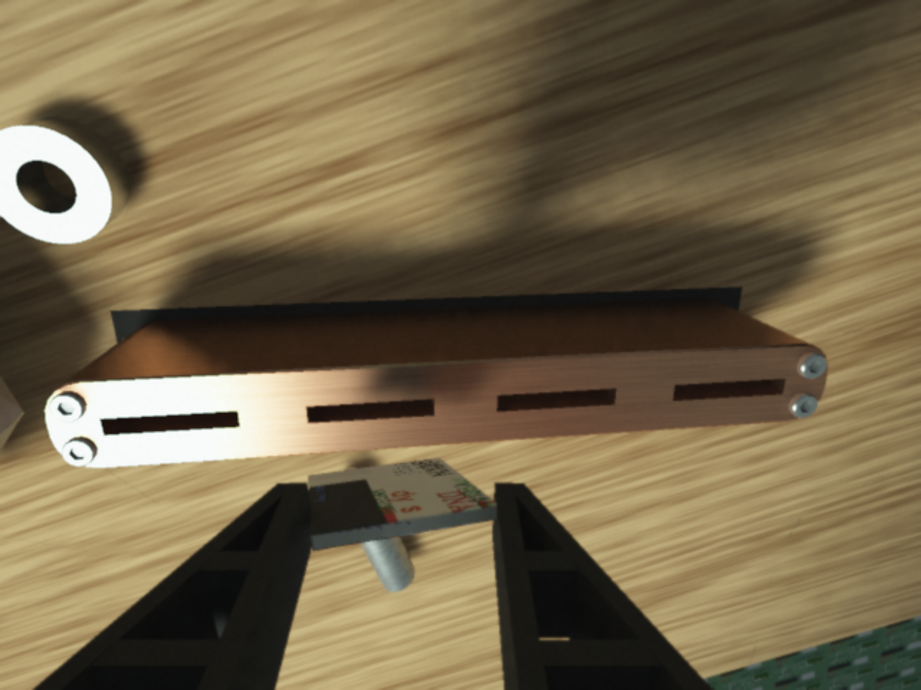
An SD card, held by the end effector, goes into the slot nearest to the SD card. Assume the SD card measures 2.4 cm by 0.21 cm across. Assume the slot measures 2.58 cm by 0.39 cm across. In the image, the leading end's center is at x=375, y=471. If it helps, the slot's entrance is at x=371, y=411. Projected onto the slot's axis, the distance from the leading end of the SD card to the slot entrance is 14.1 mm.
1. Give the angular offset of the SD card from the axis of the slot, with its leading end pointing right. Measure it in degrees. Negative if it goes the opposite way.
-8
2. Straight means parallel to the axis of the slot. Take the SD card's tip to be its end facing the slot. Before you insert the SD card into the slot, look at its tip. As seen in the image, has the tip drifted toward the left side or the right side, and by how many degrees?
The left side, 8 degrees
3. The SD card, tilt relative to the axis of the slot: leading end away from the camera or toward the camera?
Away
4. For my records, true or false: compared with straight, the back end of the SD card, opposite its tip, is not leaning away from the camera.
True
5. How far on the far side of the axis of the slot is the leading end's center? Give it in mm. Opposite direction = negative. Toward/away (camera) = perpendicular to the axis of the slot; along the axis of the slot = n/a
5.2
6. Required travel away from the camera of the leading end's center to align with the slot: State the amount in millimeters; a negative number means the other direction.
-5.2
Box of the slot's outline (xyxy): [305, 398, 434, 423]
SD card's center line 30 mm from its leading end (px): x=407, y=522
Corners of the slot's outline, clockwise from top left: x=305, y=406, x=434, y=398, x=434, y=415, x=307, y=423
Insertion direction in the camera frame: [-0.12, -0.32, 0.94]
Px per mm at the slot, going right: 5.0
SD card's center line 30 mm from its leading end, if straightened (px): x=373, y=598
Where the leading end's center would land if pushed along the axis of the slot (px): x=376, y=433
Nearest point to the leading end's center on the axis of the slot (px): x=369, y=446
